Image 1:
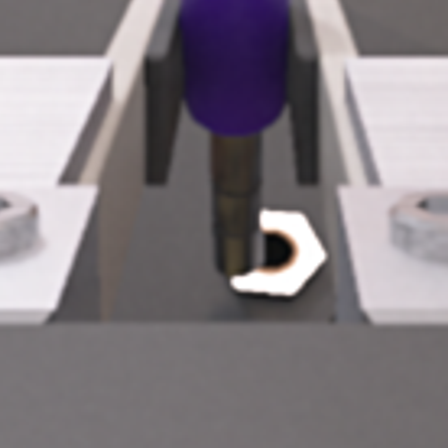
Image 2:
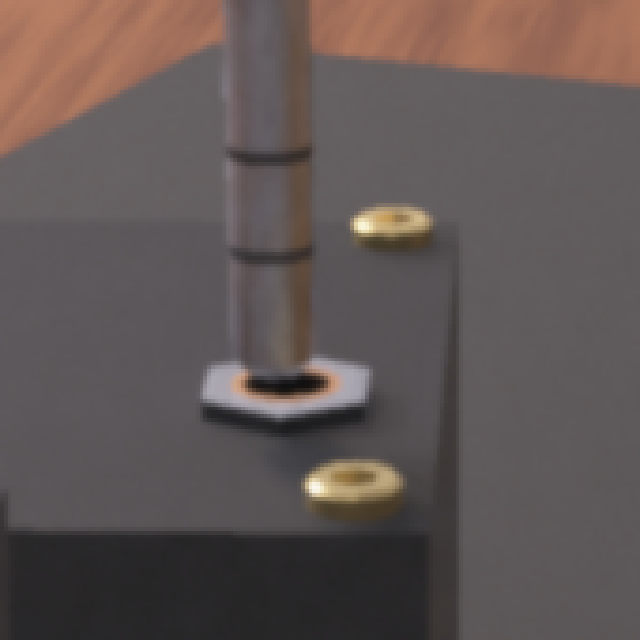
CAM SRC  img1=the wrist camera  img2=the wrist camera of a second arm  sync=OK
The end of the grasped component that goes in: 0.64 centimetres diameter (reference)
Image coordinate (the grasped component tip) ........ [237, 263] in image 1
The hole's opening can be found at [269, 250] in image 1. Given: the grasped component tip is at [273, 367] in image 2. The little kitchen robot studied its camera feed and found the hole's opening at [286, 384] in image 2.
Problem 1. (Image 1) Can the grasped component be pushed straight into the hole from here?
No. Shift the grasped component 4.1 mm right and 4.8 mm away from the camera. Then guide it straight in.
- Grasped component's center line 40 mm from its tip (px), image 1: [235, 33]
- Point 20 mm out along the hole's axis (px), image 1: [271, 147]
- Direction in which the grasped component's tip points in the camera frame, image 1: [0.00, 0.76, 0.65]
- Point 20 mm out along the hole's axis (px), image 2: [281, 131]
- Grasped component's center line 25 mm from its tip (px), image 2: [267, 40]
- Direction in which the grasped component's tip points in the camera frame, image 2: [0.01, 0.94, 0.34]
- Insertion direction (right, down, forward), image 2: [0.01, 0.94, 0.34]
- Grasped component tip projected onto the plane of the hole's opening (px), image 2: [274, 412]
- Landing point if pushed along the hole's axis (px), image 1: [237, 280]
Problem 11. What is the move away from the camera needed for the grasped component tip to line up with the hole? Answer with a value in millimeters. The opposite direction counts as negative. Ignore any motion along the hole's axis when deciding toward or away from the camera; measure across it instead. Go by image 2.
+6.3
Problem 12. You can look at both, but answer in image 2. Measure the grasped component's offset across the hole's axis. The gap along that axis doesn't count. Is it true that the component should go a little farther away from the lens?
Yes
